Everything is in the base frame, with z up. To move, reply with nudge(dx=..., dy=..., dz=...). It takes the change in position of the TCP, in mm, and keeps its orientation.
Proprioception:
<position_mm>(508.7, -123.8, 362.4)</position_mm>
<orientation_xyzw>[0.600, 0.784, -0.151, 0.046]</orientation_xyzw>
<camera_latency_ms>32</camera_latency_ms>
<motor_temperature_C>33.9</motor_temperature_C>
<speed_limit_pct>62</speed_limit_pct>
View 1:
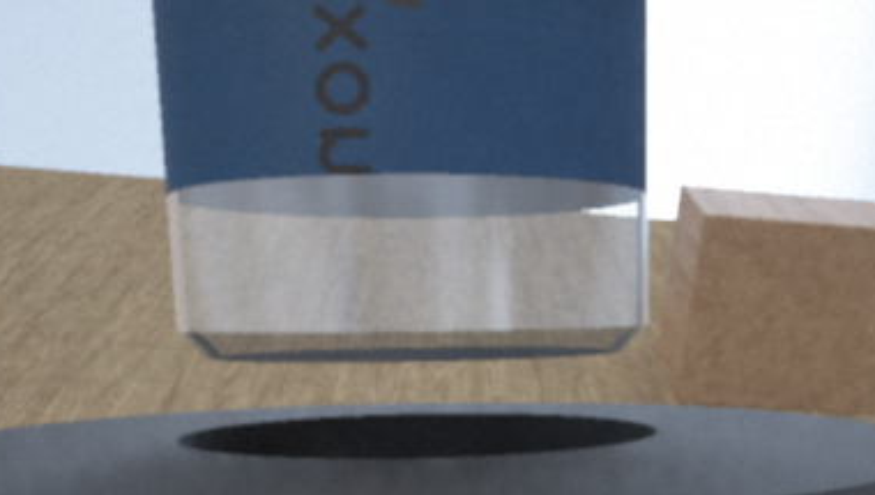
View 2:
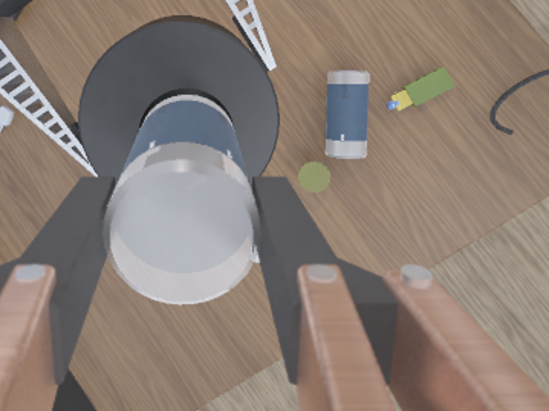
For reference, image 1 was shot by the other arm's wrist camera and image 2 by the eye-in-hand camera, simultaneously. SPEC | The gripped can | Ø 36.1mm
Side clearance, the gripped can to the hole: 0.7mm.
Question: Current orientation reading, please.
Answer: [0.600, 0.784, -0.151, 0.046]

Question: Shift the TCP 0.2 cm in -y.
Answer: nudge(dx=0.0, dy=-2.0, dz=0.0)
